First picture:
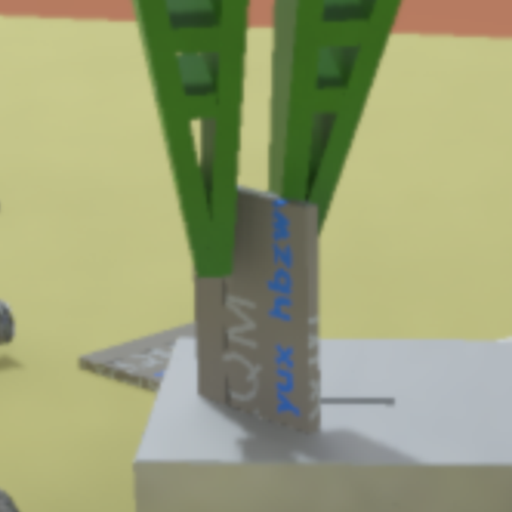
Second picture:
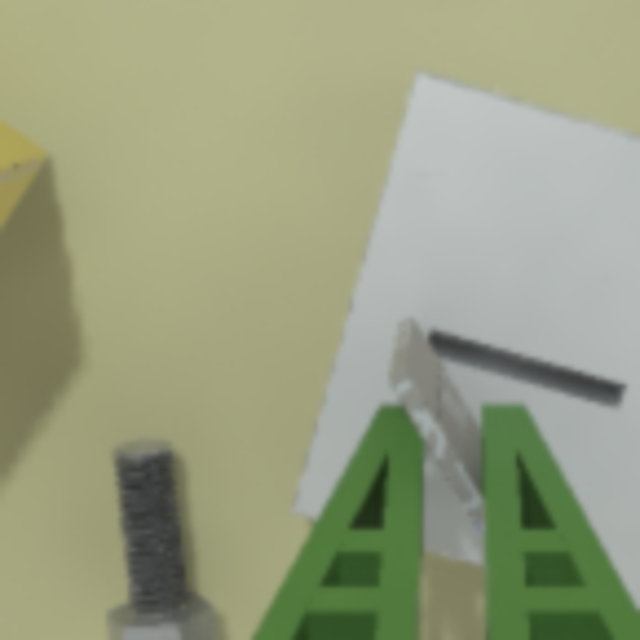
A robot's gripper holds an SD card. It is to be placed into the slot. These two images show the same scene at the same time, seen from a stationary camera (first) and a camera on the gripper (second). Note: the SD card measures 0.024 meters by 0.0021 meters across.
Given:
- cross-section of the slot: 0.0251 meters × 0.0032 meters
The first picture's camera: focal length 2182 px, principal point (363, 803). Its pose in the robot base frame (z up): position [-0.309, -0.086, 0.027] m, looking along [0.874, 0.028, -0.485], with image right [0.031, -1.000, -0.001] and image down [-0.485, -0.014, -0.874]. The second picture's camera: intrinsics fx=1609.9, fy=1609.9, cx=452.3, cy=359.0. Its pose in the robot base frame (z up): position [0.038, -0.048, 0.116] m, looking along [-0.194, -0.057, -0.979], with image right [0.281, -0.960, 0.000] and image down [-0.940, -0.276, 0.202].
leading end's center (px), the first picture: (258, 413)
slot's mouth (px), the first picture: (309, 400)
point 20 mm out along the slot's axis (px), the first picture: (307, 265)
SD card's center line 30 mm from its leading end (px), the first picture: (252, 205)
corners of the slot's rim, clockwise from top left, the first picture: (225, 396), (394, 397), (394, 404), (223, 403)
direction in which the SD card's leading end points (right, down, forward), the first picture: [0.00, 0.87, 0.49]
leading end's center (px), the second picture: (455, 402)
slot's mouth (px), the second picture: (525, 369)
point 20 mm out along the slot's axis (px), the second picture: (533, 406)
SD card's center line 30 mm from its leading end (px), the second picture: (455, 467)
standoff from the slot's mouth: 0.000 m
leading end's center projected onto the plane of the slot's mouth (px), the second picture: (455, 402)
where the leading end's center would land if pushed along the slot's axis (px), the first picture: (258, 414)

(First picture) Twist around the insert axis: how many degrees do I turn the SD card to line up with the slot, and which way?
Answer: 43.3°, counterclockwise

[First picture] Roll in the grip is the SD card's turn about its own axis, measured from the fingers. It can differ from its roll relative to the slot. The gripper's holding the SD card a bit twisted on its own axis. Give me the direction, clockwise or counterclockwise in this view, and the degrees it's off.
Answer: Counterclockwise, 30.4°

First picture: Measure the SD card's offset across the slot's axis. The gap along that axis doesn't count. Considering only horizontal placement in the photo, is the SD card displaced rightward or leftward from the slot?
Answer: It's displaced leftward.

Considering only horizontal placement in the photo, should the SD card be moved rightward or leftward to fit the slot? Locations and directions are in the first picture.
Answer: It should be moved rightward.

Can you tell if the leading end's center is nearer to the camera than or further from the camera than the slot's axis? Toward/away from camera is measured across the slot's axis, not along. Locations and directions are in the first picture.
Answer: nearer

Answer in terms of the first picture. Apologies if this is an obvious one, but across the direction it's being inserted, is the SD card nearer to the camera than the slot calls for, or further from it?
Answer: nearer

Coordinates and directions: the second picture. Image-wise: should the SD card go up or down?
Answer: Up

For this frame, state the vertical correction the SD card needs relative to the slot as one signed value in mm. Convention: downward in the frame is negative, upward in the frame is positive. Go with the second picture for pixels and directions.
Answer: +4 mm
